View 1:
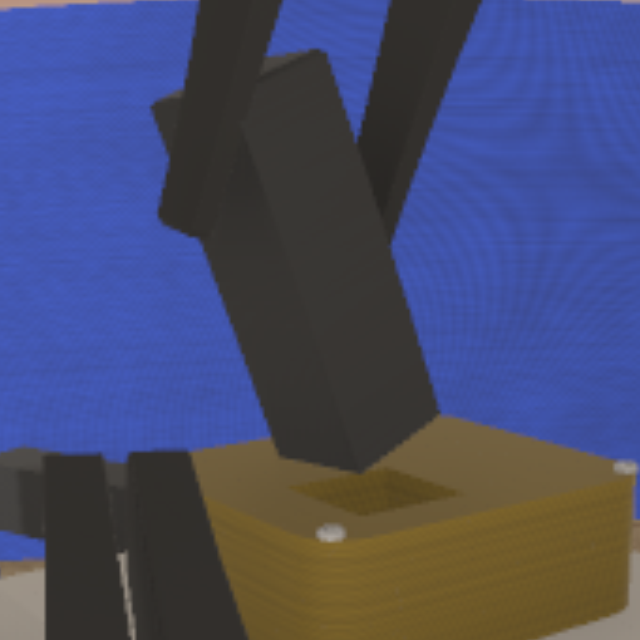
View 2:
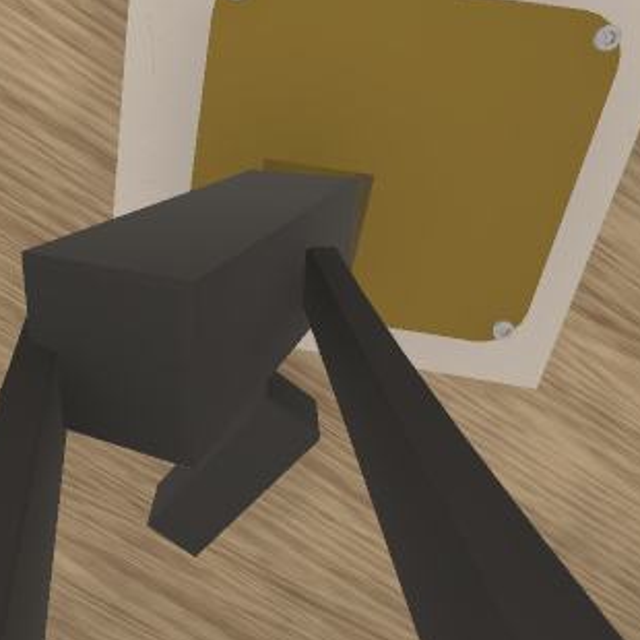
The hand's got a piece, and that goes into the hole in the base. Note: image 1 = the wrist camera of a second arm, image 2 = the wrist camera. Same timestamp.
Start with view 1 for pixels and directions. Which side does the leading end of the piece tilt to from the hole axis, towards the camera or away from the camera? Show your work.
If it were straight, the piece would be seen about 77° from end-on
It's seen about 65° from end-on
Its rear end leans 77 - 65 = 12° towards the camera, so its leading end points away from the camera
So: away
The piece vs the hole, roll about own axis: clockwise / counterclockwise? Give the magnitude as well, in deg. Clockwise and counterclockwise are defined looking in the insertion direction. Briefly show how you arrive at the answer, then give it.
Across its leading end, its midline runs from [322, 466] to [396, 413]
Matched to the hole, that would run from [318, 465] to [400, 414]
So it's rolled about 7° counterclockwise
So: 7 degrees counterclockwise
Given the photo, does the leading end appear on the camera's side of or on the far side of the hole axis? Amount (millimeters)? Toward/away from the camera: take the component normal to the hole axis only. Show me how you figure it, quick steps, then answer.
View 1: leading end at [360, 439], hole at [374, 490]
View 2: leading end at [300, 225], hole at [308, 219]
Let g be the gap along the axis, d the offset away from view 1's camera, and s the offset to the right in view 1
s ≈ -3.3 mm
In view 1 it looks 12.1 mm out along the axis: 0.96 g + 0.27 d = 12.1
In view 2 it looks -2.5 mm across the axis (right is positive): 0.83 d + 0.55 s = -2.5
Solving: g = 12.8 mm, d = -0.8 mm
So: 0.8 mm to the camera's side
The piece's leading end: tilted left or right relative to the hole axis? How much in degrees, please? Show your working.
Leading end at [360, 439]
50 mm back along its center line: [295, 243]
If it were straight, that would be at [355, 225]
The difference has a component of 60.0 px left
At about 4.45 px/mm, that's 60.0 / 4.45 = 13.5 mm
Its rear end leans asin(13.5 / 50) = 16° that way, so its leading end points right
So: 16 degrees right
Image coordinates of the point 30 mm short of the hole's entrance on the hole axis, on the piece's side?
[373, 366]
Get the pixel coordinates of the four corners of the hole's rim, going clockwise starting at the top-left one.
[285, 487], [386, 467], [466, 493], [361, 516]
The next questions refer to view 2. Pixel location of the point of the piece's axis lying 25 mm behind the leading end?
[266, 248]
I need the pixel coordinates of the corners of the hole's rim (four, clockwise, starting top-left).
[264, 158], [374, 175], [350, 277], [247, 261]
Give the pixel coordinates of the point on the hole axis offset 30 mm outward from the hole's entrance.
[314, 253]
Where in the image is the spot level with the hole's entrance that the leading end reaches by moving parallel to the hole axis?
[298, 213]
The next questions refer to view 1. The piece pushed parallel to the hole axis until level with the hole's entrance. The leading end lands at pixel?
[360, 491]
